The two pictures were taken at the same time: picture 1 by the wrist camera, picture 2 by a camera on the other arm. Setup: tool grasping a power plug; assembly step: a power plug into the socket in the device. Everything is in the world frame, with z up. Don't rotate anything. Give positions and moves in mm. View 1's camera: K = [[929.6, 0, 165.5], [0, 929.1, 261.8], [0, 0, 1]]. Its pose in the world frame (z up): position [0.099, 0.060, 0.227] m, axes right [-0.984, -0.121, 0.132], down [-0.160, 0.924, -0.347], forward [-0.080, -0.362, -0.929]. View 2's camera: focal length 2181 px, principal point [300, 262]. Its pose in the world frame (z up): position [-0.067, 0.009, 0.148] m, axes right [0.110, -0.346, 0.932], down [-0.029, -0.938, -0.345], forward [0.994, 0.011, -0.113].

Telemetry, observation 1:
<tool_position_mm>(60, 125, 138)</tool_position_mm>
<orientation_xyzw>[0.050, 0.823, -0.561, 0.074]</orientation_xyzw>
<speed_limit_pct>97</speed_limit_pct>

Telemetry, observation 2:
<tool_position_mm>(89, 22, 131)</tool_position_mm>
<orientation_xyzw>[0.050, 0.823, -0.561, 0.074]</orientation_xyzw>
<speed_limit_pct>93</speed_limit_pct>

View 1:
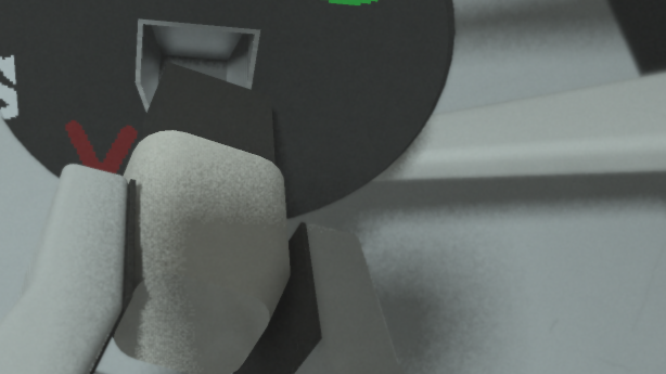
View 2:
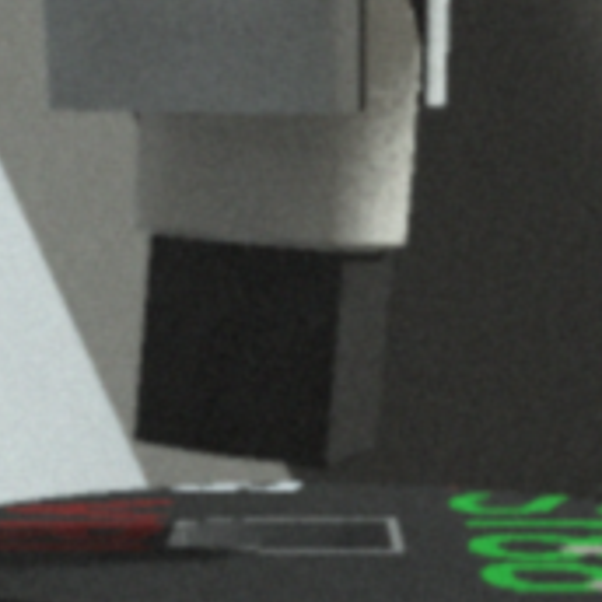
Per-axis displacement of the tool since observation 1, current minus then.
(29, -103, -7)
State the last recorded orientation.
[0.050, 0.823, -0.561, 0.074]
